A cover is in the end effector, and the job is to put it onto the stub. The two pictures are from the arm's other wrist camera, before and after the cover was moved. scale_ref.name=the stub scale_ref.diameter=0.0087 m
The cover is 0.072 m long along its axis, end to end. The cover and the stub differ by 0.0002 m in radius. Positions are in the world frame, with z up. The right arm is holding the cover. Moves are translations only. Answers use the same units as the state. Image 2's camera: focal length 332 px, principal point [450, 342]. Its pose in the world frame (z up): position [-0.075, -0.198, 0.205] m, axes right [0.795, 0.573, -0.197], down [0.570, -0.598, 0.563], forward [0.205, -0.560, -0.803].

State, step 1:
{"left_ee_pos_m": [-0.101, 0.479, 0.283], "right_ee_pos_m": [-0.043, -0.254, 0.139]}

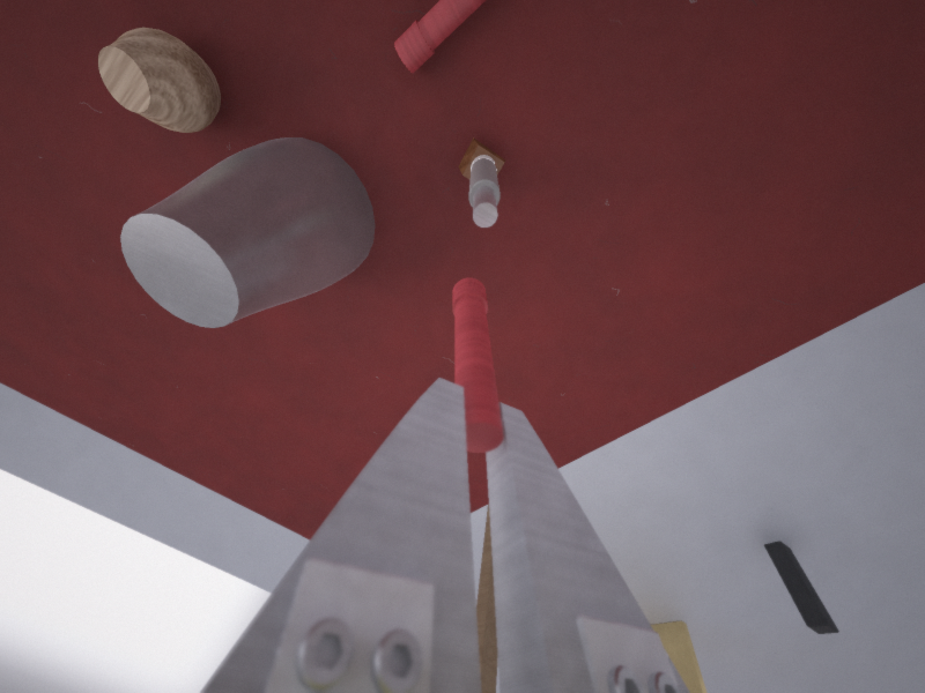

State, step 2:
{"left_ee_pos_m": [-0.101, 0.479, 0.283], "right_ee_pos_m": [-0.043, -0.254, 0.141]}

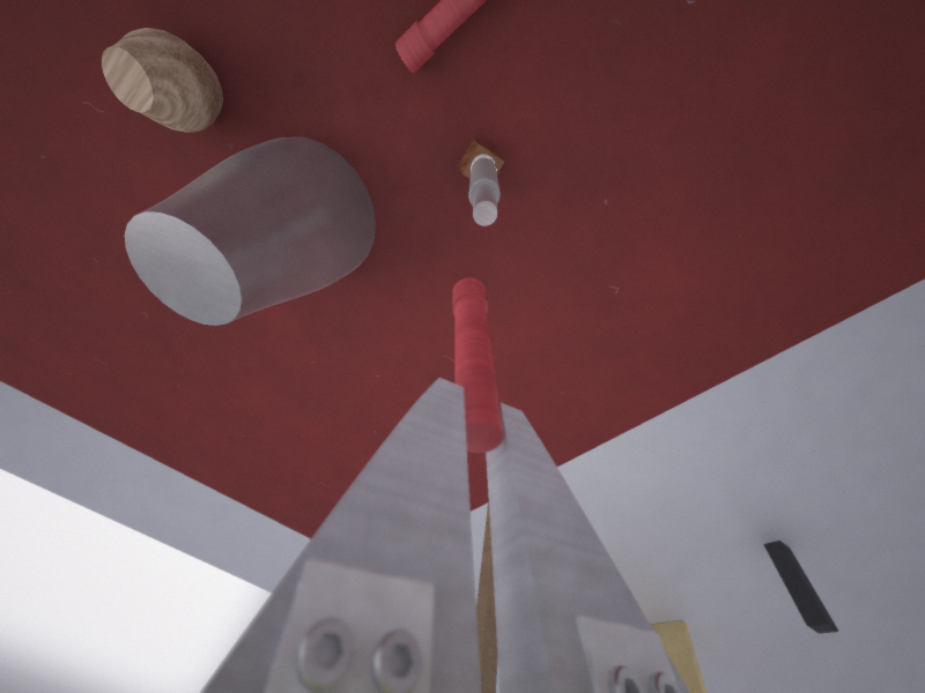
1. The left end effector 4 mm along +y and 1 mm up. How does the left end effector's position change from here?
[0.000, 0.004, 0.001]
